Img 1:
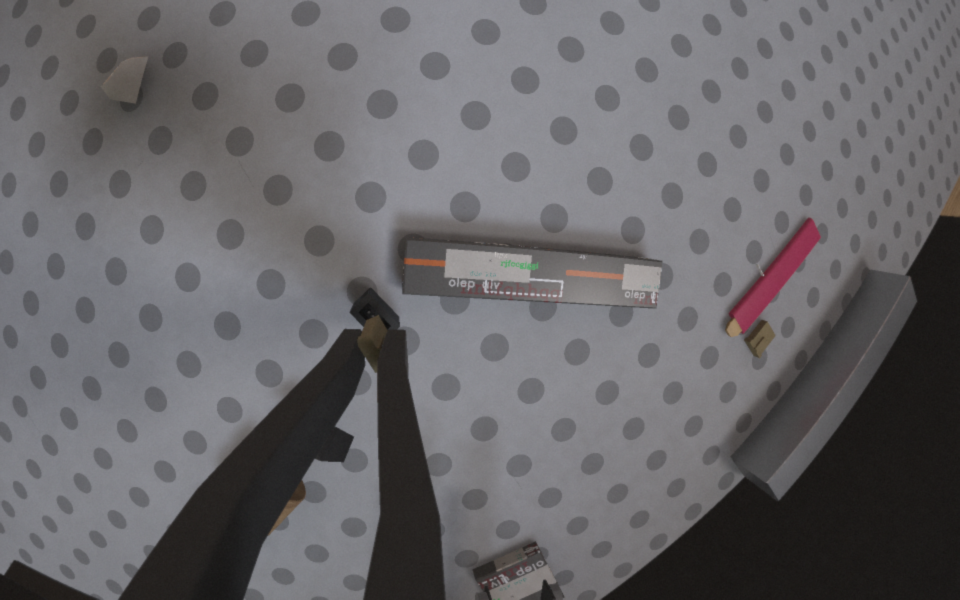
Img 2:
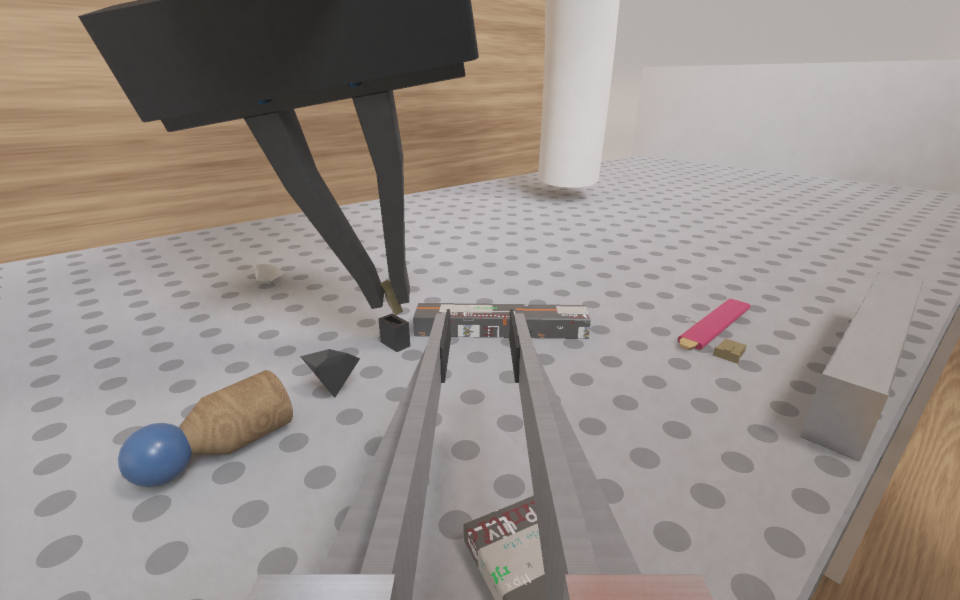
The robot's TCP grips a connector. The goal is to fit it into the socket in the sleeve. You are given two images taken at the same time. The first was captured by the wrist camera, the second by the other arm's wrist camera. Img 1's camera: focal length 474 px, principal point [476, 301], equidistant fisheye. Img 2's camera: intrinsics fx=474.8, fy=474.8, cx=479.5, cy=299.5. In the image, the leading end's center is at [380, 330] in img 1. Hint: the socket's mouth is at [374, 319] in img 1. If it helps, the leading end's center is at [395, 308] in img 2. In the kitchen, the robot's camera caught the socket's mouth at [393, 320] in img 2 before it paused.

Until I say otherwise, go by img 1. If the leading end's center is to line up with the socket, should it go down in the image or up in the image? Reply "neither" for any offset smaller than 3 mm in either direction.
neither
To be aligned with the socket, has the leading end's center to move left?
yes
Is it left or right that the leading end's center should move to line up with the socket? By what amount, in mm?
2.2 mm left
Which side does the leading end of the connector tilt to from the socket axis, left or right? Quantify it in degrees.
9 deg right
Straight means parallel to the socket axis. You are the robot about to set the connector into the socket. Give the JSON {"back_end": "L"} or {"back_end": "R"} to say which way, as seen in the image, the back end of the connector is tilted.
{"back_end": "L"}
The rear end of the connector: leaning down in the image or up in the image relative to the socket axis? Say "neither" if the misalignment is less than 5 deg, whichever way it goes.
down
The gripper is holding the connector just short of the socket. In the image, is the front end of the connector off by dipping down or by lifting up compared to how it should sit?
up
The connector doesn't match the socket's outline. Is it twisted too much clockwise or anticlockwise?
clockwise
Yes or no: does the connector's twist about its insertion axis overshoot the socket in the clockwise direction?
Yes
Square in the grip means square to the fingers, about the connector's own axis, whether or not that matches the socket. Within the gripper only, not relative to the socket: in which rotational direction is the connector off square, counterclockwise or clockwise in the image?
Counterclockwise
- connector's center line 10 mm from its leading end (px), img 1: [375, 346]
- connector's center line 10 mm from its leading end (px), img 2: [390, 294]
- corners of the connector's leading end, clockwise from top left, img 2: [388, 305], [396, 301], [403, 312], [395, 315]
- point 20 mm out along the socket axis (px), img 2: [390, 287]
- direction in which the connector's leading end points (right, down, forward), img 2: [0.15, 0.75, 0.64]
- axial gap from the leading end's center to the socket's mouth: 8.3 mm
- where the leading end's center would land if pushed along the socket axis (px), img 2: [397, 322]
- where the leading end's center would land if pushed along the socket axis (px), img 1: [381, 325]
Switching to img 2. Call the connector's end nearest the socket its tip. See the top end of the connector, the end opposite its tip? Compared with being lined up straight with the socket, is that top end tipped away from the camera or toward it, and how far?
Toward the camera, 14 degrees.
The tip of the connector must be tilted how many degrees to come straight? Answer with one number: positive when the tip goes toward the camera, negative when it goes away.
+14°
